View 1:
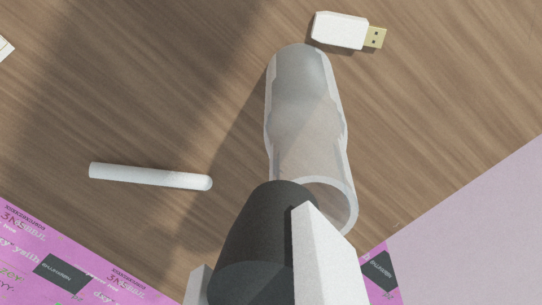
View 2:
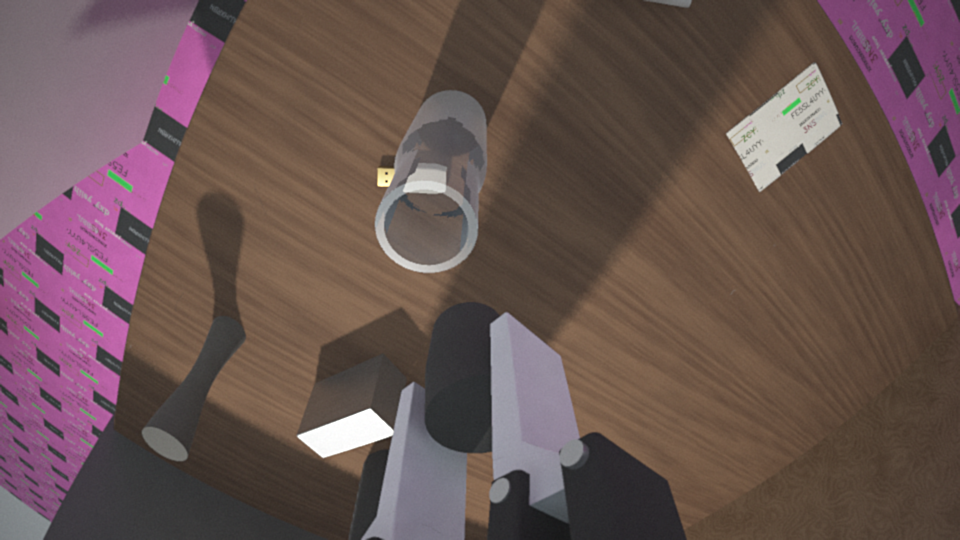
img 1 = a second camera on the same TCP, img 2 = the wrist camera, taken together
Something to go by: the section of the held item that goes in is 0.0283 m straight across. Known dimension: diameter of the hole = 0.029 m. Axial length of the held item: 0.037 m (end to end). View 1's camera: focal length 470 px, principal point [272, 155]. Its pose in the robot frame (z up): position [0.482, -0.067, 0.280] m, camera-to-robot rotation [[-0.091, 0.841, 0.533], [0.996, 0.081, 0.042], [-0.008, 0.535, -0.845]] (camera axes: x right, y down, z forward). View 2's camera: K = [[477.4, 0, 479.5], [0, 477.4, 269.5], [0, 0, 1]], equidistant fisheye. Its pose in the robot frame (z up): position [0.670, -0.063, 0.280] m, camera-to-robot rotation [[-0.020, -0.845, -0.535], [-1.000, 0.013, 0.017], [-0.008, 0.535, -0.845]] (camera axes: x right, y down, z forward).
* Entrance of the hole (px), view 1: [313, 212]
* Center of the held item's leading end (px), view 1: [283, 208]
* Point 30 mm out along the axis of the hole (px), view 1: [319, 269]
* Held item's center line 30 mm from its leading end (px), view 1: [268, 282]
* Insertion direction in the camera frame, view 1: [0.01, -0.53, 0.84]
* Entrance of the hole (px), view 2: [425, 228]
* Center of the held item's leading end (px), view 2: [468, 331]
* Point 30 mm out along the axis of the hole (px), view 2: [414, 277]
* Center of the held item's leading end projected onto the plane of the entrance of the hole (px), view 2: [470, 283]
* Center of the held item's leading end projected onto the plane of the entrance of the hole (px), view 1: [282, 161]

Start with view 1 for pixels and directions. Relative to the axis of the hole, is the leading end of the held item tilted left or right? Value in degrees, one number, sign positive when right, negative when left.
8

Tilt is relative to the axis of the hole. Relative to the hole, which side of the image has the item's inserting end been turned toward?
Right

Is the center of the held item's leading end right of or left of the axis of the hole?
Left

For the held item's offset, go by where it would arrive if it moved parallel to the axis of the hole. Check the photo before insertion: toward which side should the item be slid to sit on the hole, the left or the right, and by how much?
The right, 10 mm

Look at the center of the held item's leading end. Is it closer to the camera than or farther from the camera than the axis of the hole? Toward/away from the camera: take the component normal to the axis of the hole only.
Closer

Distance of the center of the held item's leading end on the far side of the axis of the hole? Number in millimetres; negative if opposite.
-25

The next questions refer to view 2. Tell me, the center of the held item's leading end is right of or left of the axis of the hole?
Right

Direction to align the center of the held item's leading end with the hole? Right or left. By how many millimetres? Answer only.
Left, 18 mm
